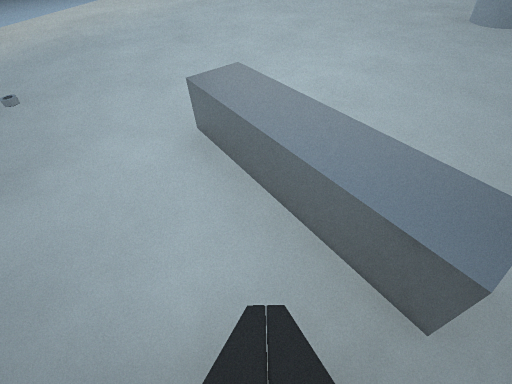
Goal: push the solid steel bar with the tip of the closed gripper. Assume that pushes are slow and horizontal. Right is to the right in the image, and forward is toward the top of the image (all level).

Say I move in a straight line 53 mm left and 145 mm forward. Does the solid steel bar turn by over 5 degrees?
No.
